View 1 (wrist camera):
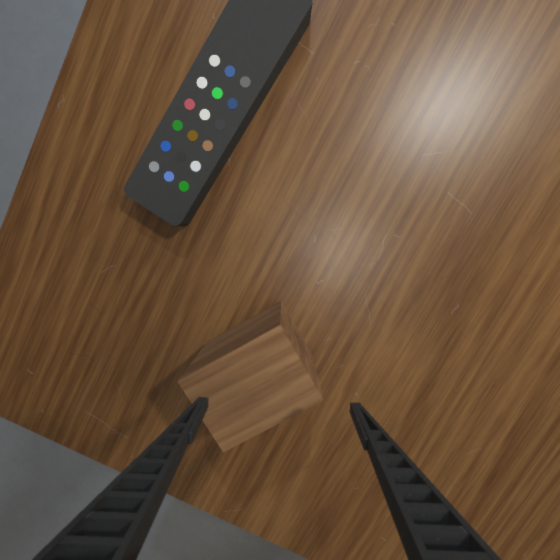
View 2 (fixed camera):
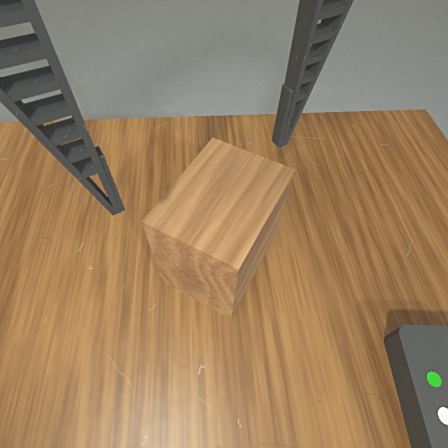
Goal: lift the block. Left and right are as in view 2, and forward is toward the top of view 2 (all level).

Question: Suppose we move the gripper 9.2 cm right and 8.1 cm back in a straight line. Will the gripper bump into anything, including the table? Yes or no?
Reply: No
